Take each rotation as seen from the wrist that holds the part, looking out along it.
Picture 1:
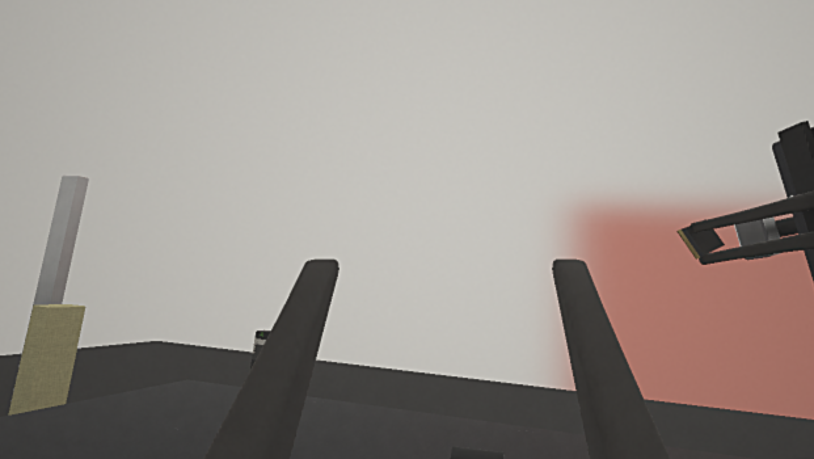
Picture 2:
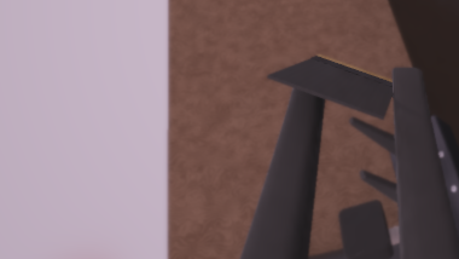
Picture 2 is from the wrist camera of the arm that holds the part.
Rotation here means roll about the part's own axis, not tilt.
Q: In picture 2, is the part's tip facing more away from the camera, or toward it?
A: Away
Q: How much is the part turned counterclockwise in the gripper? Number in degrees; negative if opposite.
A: -19
